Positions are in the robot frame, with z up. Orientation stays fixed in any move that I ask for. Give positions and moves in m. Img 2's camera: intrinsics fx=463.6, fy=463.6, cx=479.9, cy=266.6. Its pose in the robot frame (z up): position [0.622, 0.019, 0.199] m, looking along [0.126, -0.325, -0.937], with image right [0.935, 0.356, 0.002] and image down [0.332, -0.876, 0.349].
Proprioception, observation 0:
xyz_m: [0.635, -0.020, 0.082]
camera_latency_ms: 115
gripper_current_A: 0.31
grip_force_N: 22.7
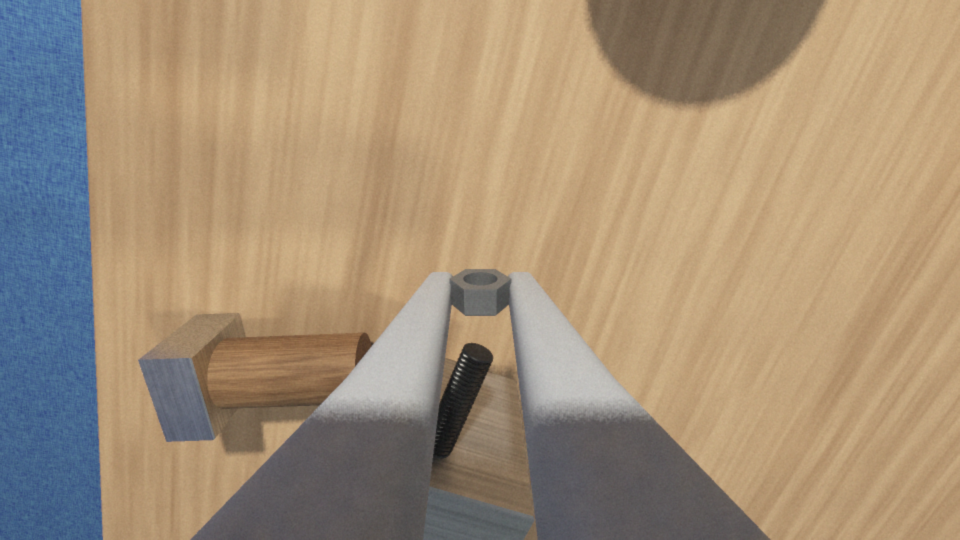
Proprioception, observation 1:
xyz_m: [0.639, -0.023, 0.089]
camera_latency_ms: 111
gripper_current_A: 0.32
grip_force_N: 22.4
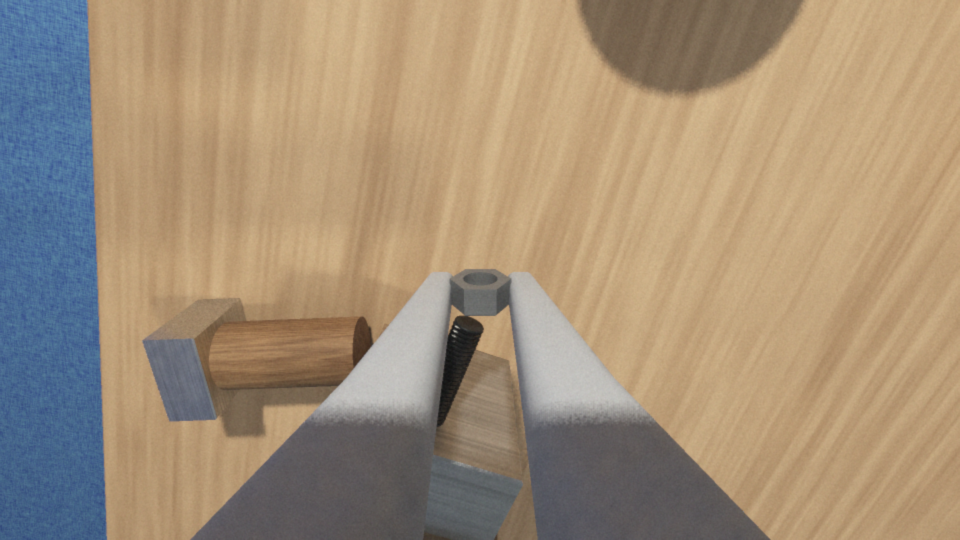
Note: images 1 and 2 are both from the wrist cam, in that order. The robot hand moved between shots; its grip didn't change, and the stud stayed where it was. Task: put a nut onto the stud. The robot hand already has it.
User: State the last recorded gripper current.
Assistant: 0.32 A
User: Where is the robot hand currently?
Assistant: [0.639, -0.023, 0.089]
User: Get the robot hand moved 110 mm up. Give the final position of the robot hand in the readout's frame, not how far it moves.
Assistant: [0.639, -0.023, 0.199]
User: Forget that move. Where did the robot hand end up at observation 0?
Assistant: [0.635, -0.020, 0.082]
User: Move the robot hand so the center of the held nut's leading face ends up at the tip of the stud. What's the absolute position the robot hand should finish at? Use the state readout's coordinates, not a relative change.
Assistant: [0.638, -0.029, 0.089]
